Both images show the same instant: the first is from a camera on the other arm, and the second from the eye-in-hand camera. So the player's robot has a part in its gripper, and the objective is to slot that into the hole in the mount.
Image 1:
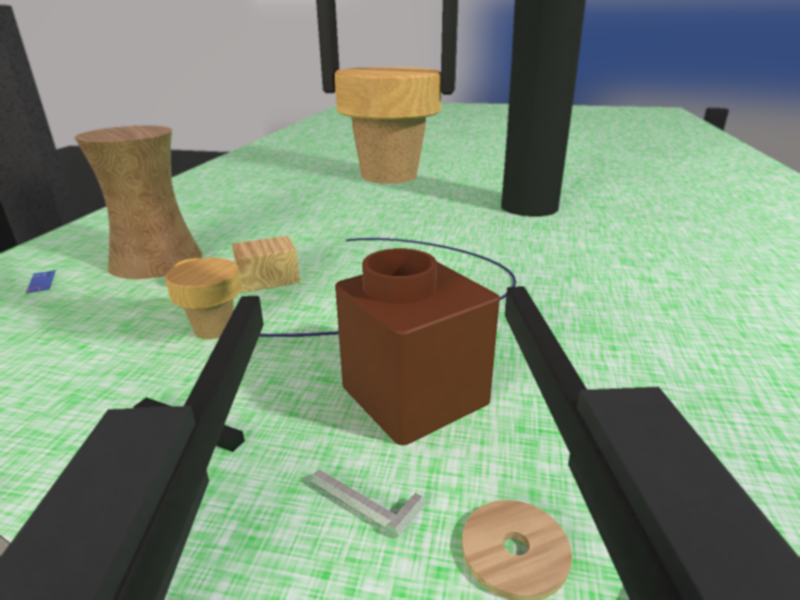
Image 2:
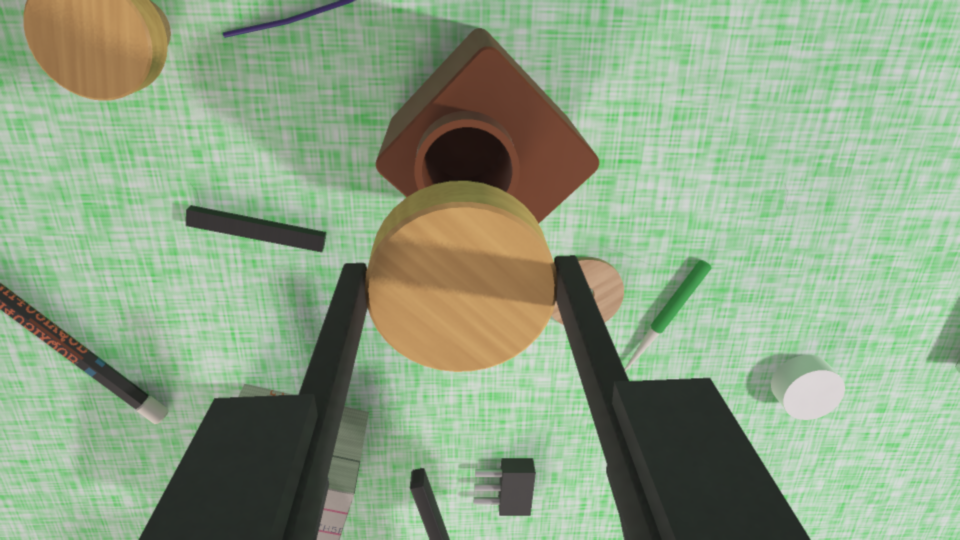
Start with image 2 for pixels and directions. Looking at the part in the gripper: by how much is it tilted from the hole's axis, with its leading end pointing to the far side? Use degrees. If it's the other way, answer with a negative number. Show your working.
If it were straight, the part would be seen about 22° from end-on
It's seen about 22° from end-on
Its tail end leans 22 - 22 = 0°
Answer: 0
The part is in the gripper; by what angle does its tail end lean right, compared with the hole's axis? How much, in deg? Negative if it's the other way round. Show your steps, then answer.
Leading end at (457, 222)
30 mm back along its center line: (460, 265)
If it were straight, that would be at (458, 265)
The difference has a component of 1.4 px right
At about 3.82 px/mm, that's 1.4 / 3.82 = 0.4 mm
Its tail end leans asin(0.4 / 30) = 1° that way, so its leading end points left
Answer: +1
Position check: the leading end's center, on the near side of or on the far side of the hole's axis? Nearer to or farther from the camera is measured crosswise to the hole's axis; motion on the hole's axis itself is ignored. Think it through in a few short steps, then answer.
Image 2: leading end at (457, 222), hole at (467, 172)
Image 1: leading end at (389, 176), hole at (399, 262)
Let g be the gap along the axis, d the offset away from image 2's camera, and s the offset to the right in image 2
s ≈ -4.4 mm
In image 2 it looks 14.9 mm out along the axis: 0.3 g + 0.95 d + 0.03 s = 14.9
In image 1 it looks 40.8 mm out along the axis: 0.91 g - 0.4 d - 0.06 s = 40.8
Solving: g = 45.2 mm, d = 1.5 mm
Answer: far side
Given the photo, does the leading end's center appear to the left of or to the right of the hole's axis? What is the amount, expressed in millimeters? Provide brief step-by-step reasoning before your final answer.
Leading end at (457, 222), hole at (467, 172)
Gap along the axis ≈ 45.0 mm
Pushed straight in, it lands at (455, 176)
Its miss has a component of 11.8 px left
Scale that way ≈ 2.72 px/mm
Offset = 11.8 / 2.72 = 4.3 mm
Answer: left, 4.3 mm
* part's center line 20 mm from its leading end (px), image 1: (388, 132)
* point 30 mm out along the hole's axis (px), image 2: (469, 200)
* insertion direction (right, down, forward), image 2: [-0.05, -0.44, 0.90]
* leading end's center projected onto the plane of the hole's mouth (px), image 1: (390, 263)
